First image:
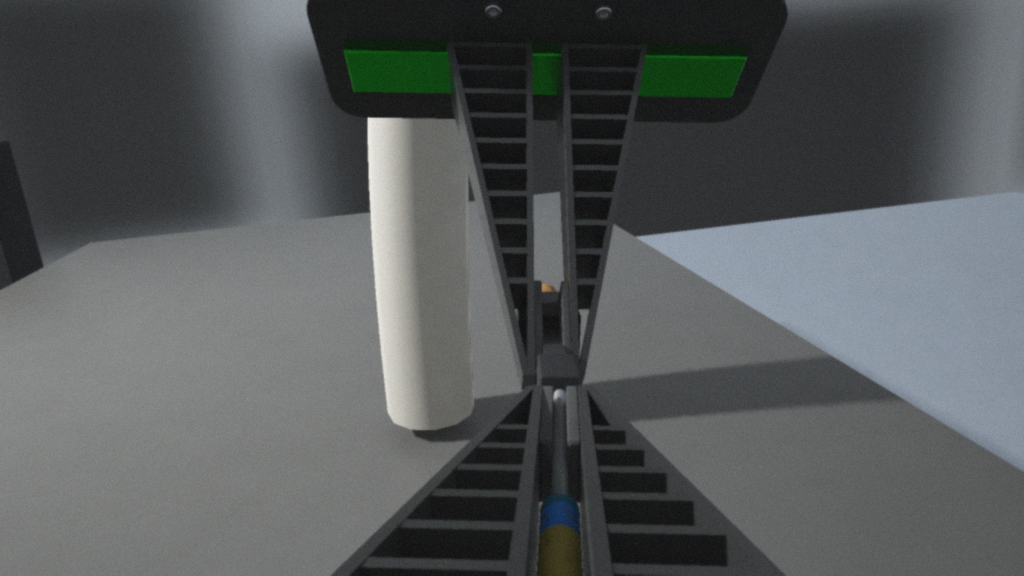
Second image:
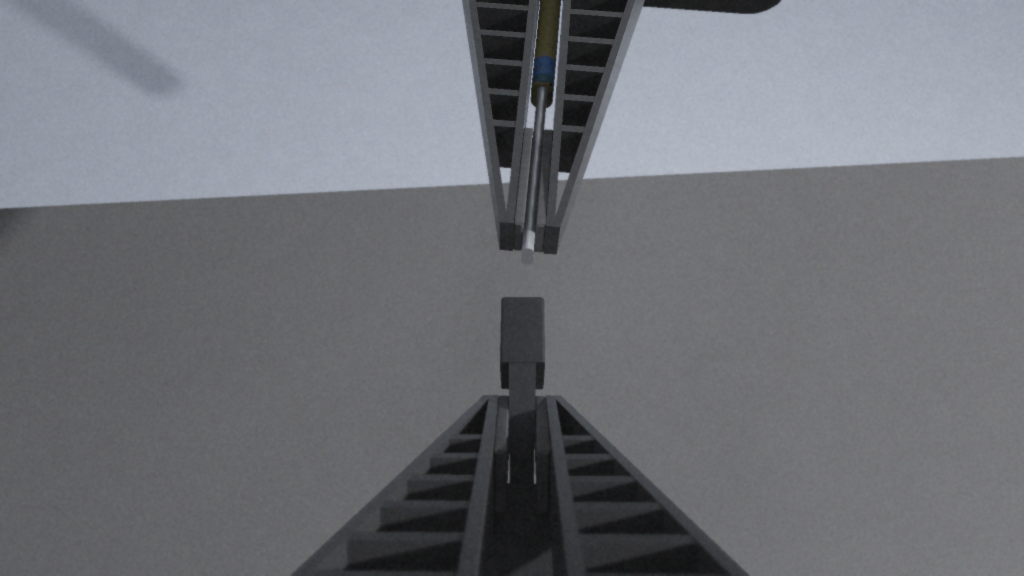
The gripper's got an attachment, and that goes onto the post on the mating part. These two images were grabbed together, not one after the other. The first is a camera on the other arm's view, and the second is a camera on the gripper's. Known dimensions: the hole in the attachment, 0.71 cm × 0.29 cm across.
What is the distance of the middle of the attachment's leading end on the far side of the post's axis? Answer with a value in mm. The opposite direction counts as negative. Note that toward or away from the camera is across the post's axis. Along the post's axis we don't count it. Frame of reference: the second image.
4

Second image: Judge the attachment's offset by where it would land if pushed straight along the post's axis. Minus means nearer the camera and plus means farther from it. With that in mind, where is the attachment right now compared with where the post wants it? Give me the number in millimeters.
+4 mm

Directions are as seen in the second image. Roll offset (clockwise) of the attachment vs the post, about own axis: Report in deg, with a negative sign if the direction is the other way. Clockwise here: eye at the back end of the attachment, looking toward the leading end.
-2

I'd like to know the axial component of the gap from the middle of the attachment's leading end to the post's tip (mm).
11

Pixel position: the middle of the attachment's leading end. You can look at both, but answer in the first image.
[559, 404]

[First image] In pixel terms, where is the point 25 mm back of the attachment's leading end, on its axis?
[552, 365]

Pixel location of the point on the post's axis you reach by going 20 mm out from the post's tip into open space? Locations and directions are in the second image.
[519, 339]

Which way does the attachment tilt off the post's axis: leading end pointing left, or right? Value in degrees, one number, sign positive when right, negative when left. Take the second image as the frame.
-4

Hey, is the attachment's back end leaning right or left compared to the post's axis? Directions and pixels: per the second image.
Right

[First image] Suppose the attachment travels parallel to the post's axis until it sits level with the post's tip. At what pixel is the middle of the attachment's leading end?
[559, 423]

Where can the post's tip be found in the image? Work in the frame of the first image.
[559, 404]

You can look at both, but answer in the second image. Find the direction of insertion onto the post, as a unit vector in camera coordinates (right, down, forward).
[0.09, -0.87, 0.49]

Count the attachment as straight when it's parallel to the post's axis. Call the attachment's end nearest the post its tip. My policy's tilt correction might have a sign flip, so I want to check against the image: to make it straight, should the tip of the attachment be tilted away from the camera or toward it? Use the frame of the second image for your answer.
The tip should be tilted toward the camera.

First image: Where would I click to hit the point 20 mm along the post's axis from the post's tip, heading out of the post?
[559, 374]

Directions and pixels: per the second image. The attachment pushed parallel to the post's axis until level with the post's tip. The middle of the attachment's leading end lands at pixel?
[526, 266]

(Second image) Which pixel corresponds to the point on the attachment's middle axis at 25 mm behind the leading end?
[522, 422]

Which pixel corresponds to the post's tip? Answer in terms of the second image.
[527, 256]

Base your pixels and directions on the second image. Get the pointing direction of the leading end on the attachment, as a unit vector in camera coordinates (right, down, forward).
[0.01, -0.85, 0.53]

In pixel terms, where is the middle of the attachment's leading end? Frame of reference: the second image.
[522, 312]
